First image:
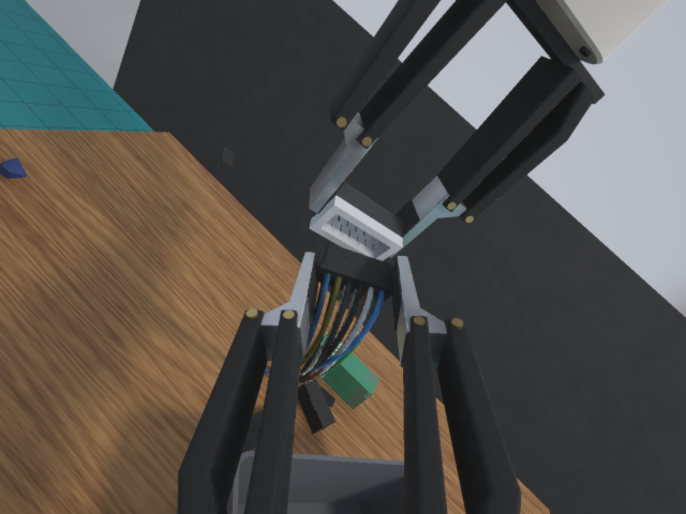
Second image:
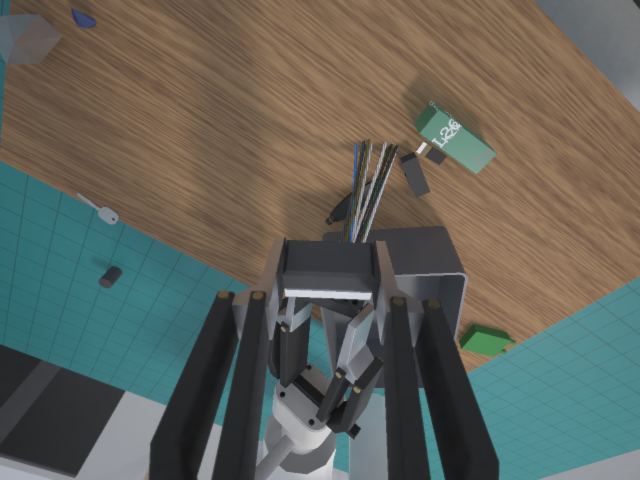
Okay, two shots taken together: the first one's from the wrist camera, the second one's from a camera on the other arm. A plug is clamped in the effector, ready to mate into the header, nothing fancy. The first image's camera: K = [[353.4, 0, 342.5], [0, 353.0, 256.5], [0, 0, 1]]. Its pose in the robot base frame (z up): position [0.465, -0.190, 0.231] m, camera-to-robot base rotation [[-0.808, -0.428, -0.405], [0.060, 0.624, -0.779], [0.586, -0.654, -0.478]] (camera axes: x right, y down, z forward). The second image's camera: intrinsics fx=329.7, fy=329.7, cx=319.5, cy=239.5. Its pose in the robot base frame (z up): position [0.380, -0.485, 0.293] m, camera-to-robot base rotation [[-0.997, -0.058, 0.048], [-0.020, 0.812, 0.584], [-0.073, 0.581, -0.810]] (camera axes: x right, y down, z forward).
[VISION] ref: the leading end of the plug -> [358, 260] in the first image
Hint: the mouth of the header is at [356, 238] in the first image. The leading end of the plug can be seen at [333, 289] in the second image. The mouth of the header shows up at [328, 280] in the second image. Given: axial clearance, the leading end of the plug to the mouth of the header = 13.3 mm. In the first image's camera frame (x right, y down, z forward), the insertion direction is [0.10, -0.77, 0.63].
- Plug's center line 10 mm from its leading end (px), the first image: [355, 276]
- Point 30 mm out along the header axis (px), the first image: [352, 281]
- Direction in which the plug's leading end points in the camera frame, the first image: [0.17, -0.81, 0.55]
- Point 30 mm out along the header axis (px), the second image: [327, 304]
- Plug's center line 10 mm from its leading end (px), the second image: [333, 296]
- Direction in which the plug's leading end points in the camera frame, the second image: [0.01, -0.54, -0.84]
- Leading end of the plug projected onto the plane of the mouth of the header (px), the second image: [334, 278]
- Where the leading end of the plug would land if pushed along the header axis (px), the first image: [359, 242]
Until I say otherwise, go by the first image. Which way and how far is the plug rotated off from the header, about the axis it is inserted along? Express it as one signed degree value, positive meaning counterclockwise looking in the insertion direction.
+18°
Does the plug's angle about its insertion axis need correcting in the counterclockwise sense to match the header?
No.
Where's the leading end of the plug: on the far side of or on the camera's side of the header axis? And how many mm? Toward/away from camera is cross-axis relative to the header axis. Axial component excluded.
3.2 mm to the far side
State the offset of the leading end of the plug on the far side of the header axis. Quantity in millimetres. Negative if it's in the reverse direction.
3.2
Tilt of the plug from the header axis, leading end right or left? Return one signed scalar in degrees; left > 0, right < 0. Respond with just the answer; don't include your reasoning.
-4
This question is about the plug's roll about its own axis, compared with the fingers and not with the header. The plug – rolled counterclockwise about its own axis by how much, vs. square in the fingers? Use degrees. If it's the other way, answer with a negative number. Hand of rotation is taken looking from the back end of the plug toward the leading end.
-19
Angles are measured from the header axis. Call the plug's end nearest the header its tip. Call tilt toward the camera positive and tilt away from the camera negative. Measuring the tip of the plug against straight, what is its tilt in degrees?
+5°
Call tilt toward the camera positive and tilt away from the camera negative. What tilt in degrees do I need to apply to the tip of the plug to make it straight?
-5°
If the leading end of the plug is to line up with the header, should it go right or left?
Left
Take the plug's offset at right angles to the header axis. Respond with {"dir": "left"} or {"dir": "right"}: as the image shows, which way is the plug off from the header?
{"dir": "right"}
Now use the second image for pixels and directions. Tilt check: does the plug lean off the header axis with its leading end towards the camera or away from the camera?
Towards
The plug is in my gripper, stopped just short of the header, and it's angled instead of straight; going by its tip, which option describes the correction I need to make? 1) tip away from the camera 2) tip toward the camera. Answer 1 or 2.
1
